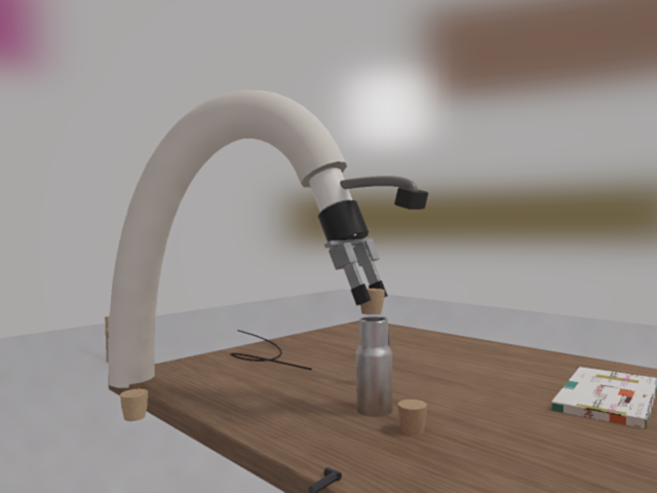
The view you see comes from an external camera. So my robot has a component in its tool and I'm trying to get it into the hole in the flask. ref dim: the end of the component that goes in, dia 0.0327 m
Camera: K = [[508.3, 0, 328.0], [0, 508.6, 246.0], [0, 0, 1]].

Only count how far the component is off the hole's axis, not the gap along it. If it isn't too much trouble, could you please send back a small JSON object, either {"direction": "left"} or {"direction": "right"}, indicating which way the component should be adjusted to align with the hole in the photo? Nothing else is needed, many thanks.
{"direction": "right"}
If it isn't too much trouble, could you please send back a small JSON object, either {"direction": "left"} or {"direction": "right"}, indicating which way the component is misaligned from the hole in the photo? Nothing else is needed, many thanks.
{"direction": "left"}
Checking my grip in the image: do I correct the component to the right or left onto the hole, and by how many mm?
Right, 3.1 mm
